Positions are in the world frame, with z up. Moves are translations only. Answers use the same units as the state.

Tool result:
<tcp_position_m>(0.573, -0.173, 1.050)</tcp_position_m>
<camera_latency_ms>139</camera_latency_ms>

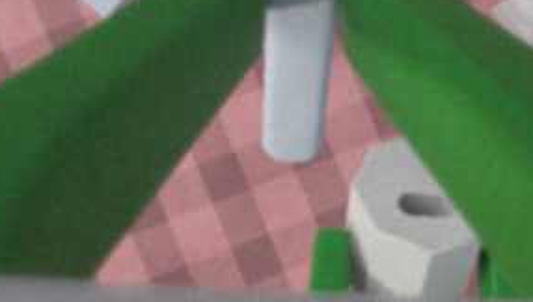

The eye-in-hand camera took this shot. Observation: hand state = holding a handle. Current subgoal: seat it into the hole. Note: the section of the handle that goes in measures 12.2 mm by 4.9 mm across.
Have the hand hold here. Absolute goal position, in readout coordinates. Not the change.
(0.573, -0.173, 1.050)
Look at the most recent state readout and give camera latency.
139 ms
